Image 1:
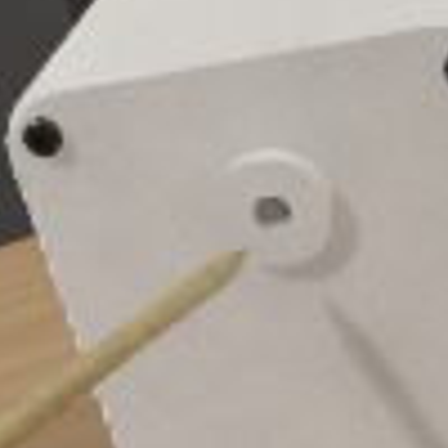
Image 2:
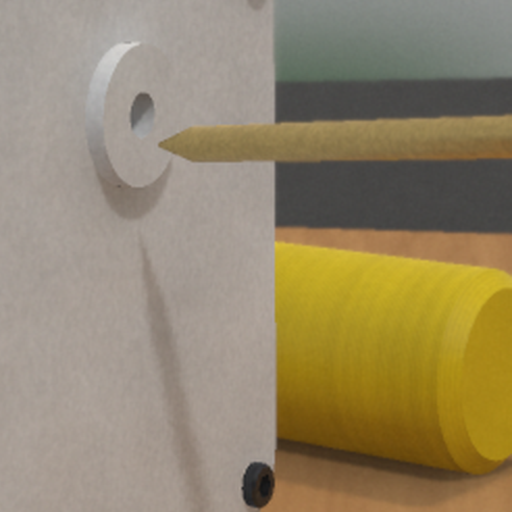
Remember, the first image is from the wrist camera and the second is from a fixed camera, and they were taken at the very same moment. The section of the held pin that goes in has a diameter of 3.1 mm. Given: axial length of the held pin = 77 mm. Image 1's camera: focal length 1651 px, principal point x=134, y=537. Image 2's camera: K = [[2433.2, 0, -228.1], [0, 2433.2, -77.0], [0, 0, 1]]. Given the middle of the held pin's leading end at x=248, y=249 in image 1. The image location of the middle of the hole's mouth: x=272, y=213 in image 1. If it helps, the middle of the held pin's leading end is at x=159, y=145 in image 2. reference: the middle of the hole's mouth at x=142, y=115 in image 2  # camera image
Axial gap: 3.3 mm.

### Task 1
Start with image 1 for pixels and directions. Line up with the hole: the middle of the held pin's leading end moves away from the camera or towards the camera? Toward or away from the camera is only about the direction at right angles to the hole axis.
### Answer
towards
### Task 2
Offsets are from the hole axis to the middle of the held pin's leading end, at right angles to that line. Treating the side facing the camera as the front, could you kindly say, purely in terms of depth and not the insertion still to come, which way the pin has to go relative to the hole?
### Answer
Toward the front
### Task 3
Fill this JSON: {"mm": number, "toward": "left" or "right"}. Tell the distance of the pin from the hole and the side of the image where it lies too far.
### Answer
{"mm": 1, "toward": "left"}
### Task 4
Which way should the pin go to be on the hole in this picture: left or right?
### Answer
right
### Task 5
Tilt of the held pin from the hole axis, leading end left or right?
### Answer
right
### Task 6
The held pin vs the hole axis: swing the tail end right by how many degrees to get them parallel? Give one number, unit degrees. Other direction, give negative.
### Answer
19
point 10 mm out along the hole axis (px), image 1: x=250, y=261
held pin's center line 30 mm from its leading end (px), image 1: x=74, y=381
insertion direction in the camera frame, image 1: [0.28, -0.63, 0.72]
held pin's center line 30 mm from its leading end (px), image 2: x=415, y=139
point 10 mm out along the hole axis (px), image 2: x=242, y=122
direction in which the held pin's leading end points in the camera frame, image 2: [-0.51, 0.09, 0.85]
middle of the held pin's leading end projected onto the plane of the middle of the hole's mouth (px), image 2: x=127, y=142
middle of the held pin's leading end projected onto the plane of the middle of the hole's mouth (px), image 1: x=255, y=234
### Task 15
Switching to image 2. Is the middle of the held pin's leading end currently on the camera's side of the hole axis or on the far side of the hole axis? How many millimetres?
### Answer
camera's side, 2 mm
